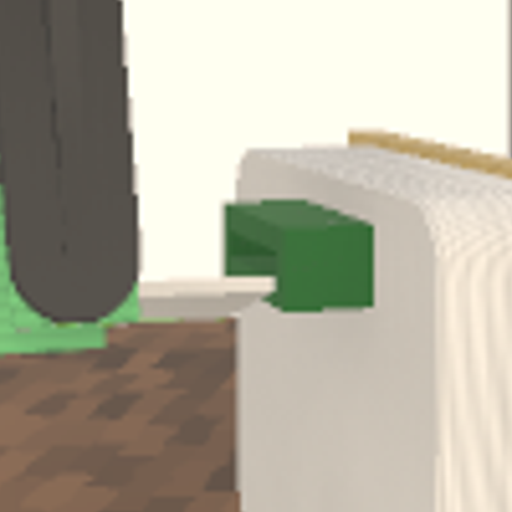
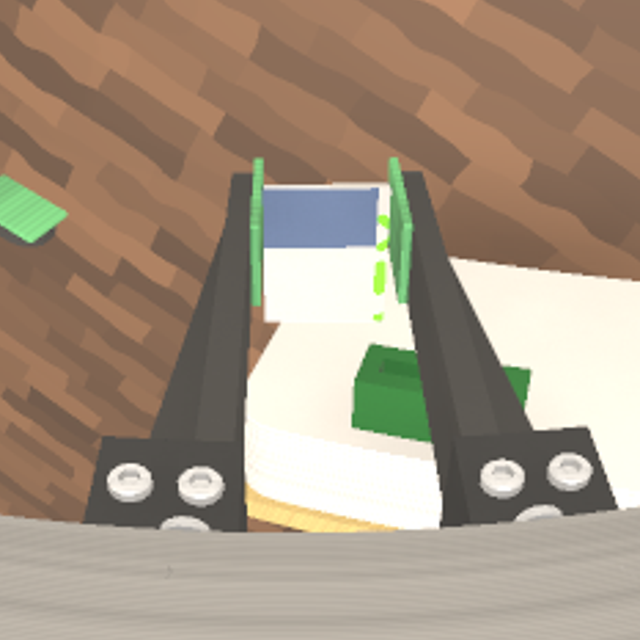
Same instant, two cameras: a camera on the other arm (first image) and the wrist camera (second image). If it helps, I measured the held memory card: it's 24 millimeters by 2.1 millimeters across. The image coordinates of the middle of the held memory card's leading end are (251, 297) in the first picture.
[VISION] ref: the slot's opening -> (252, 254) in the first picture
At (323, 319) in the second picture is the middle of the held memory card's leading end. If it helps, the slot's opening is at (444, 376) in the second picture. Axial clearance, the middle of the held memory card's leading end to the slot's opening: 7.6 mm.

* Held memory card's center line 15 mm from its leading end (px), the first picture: (147, 303)
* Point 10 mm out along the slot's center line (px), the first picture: (189, 258)
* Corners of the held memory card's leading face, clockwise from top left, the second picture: (265, 316), (381, 315), (382, 321), (264, 322)
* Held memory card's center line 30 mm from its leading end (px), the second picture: (326, 195)
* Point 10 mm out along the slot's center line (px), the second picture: (449, 338)
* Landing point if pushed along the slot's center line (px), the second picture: (323, 347)
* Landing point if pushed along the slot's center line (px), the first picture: (303, 294)
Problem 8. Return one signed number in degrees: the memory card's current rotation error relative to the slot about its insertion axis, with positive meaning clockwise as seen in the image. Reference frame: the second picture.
-19
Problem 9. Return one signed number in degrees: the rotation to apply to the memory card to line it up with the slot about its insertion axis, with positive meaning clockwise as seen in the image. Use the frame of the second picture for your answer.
19
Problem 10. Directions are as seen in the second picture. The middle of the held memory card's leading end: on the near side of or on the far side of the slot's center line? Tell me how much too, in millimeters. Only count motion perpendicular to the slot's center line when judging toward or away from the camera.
Far side, 7.1 mm
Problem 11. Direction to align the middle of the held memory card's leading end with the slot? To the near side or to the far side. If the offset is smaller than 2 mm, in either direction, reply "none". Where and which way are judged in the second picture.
Near side
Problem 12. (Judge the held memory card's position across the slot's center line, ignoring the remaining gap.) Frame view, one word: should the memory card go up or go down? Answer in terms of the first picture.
up
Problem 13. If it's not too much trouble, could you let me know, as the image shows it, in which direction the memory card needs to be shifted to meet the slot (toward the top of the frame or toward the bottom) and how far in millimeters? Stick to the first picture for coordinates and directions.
Toward the top of the frame, 6.3 mm
